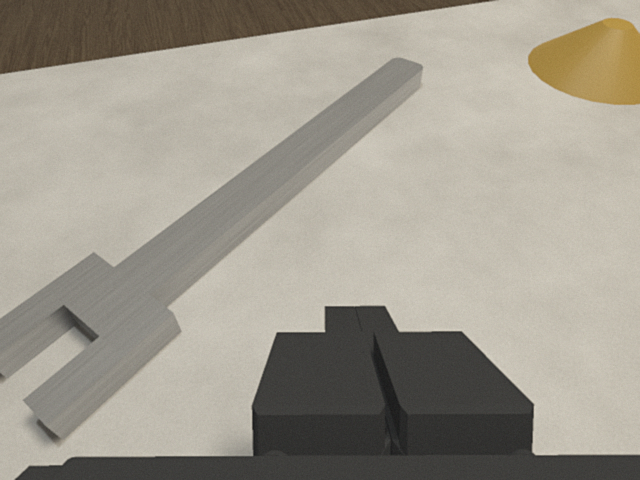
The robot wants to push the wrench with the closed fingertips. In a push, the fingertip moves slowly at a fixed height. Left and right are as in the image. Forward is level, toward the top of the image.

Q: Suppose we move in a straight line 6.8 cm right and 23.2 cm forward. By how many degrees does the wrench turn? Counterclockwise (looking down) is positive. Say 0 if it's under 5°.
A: 0

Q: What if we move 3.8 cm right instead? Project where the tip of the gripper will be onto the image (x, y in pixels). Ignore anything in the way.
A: (465, 337)
